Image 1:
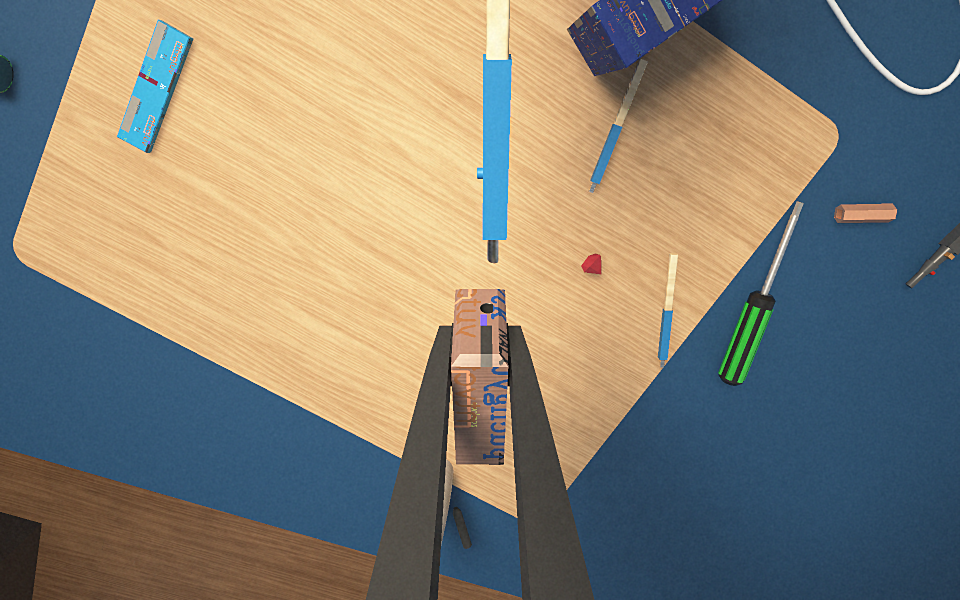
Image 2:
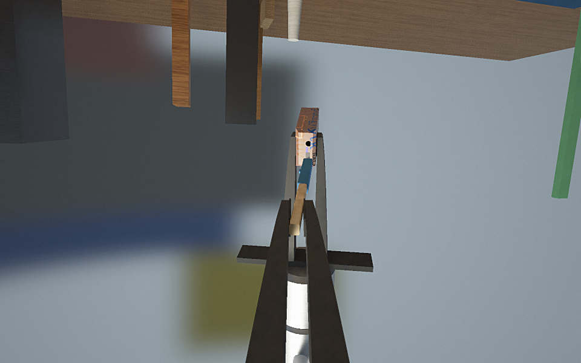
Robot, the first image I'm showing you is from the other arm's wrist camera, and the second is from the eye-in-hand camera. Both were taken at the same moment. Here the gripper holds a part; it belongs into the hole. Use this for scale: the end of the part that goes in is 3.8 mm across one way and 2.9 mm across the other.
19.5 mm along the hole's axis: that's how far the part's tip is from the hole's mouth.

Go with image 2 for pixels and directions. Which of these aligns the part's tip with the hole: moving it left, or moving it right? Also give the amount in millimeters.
1.8 mm left
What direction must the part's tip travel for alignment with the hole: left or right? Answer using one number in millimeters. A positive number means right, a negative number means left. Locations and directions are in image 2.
-1.8
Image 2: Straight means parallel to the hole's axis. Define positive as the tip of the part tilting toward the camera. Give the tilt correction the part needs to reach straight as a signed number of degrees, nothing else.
7.7
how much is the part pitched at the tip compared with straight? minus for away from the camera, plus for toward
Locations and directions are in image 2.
-7.7°
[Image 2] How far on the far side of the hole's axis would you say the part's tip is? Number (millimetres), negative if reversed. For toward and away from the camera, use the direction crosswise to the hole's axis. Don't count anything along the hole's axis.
2.5
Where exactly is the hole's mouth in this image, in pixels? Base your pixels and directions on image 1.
(487,308)
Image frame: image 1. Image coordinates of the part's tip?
(494,260)
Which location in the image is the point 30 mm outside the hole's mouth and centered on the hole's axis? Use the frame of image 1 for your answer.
(488,221)
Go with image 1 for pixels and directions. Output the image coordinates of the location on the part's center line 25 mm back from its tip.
(495,169)
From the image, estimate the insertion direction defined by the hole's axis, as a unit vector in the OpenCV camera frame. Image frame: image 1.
[0.00, 0.75, 0.66]
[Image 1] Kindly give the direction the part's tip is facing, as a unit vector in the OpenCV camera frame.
[0.00, 0.83, 0.55]
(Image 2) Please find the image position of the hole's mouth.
(308,143)
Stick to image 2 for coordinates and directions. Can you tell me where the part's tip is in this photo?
(308,158)
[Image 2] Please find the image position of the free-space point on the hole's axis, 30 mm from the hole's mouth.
(305,162)
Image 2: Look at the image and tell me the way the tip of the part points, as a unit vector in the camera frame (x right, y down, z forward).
[0.12, -0.39, 0.91]
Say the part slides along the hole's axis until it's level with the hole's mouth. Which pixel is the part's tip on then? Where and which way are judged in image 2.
(310,147)
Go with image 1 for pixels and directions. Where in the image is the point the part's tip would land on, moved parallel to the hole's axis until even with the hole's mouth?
(493,314)
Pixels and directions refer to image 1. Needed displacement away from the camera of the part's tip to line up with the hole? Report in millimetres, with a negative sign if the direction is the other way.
2.7
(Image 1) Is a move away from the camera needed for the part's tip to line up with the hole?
yes
